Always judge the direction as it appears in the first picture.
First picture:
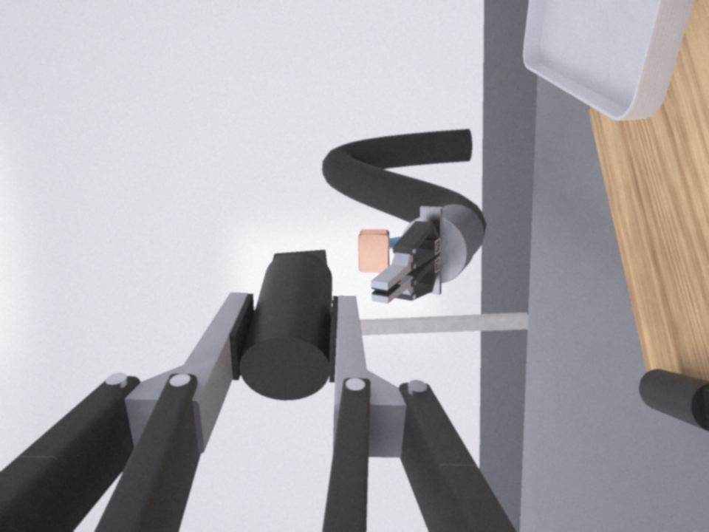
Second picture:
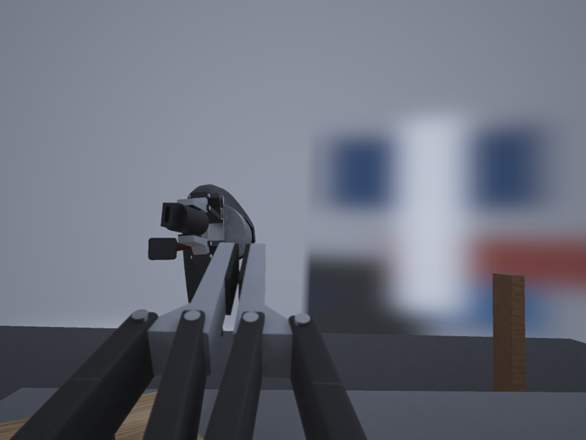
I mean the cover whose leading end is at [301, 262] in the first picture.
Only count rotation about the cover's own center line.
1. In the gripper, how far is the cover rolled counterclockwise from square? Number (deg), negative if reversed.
7
